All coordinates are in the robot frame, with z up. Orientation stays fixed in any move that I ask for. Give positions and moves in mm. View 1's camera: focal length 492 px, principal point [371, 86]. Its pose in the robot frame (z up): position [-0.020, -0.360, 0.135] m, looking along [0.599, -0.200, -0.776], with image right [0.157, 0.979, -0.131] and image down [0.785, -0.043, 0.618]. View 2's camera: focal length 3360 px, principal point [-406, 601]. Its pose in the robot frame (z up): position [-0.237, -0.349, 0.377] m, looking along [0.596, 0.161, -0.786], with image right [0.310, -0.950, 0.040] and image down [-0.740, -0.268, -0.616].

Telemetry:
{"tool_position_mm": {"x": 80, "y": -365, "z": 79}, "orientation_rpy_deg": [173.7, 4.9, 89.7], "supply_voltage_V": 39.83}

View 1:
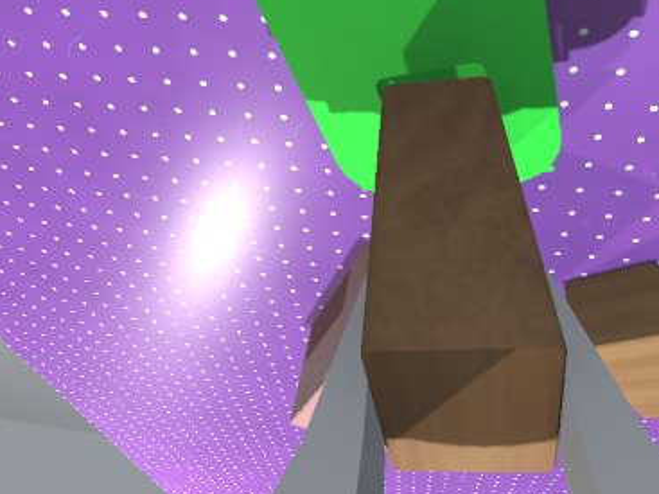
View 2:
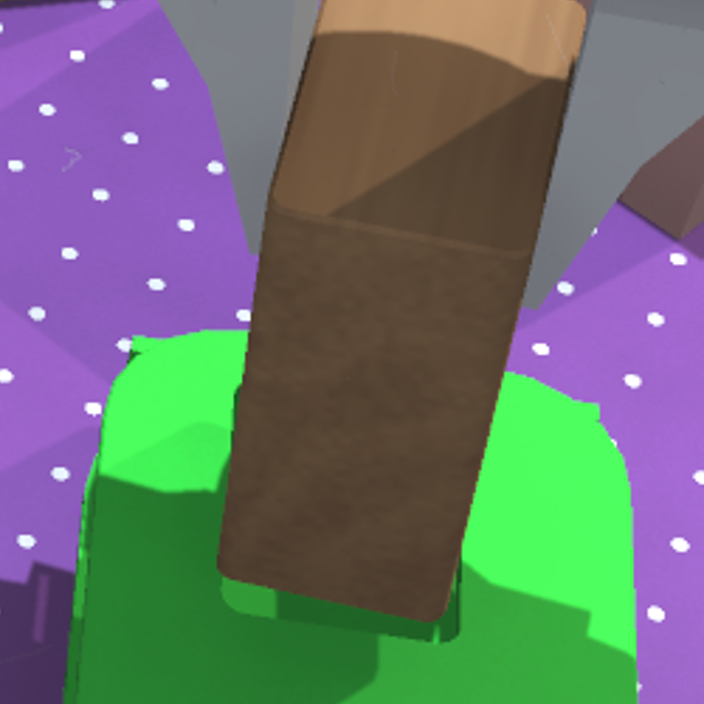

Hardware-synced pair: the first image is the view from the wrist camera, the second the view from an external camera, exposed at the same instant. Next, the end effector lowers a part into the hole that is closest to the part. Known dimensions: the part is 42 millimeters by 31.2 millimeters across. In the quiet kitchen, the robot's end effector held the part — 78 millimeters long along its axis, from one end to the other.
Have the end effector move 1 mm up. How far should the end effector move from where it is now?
{"x": 0, "y": 0, "z": 1}
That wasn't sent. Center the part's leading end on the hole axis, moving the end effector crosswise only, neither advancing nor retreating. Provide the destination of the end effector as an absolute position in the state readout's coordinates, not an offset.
{"x": 80, "y": -365, "z": 79}
